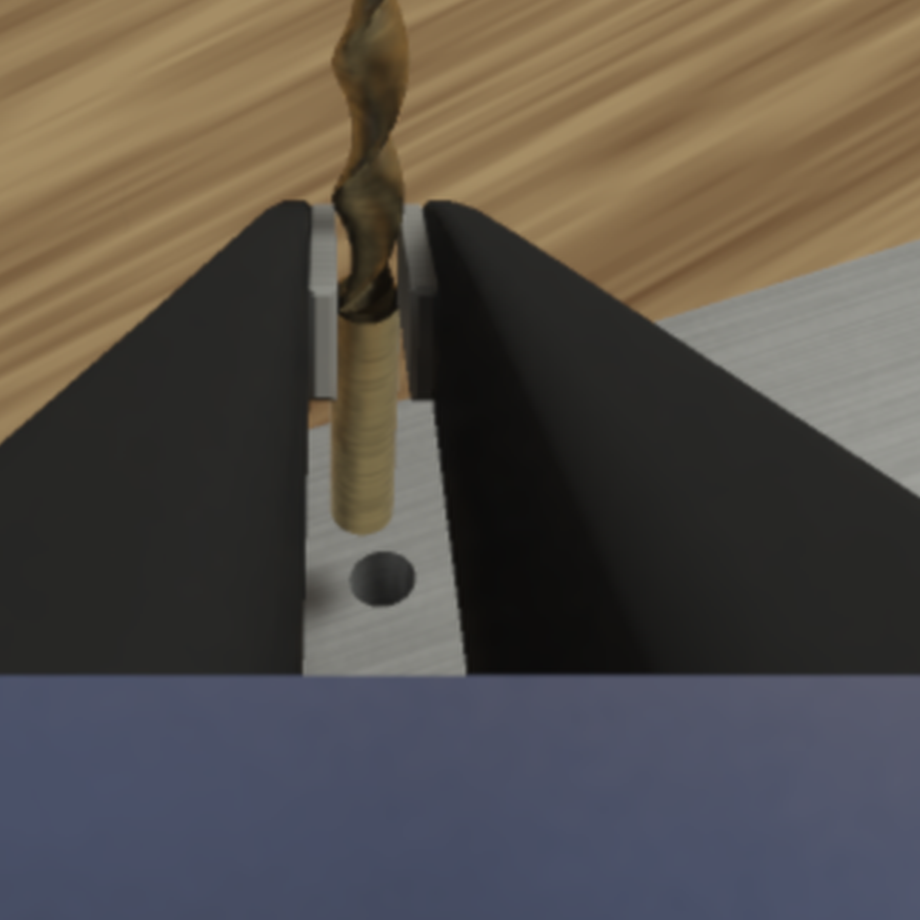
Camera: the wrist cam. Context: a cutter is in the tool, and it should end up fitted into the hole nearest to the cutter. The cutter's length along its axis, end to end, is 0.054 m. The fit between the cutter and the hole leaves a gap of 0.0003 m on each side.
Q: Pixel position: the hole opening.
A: [382, 579]
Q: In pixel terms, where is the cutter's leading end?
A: [361, 512]
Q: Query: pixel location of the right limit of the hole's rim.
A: [415, 573]
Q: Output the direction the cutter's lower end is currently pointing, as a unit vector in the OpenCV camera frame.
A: [0.00, 0.69, 0.72]
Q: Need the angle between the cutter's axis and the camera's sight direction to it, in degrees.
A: 35 degrees
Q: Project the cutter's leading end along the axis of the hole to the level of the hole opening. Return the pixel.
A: [374, 587]
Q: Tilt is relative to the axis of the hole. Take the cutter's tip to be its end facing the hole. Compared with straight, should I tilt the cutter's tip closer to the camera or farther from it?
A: Closer to the camera.
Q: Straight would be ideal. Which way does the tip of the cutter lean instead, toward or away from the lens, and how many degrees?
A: Away from the lens, 2°
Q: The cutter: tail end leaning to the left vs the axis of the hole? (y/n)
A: no
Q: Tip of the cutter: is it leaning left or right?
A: Left.
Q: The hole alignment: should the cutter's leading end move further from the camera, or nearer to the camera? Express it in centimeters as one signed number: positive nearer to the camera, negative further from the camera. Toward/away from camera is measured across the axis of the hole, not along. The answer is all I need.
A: -0.07
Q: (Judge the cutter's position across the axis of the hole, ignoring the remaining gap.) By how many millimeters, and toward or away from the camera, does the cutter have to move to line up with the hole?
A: 0.7 mm away from the camera.
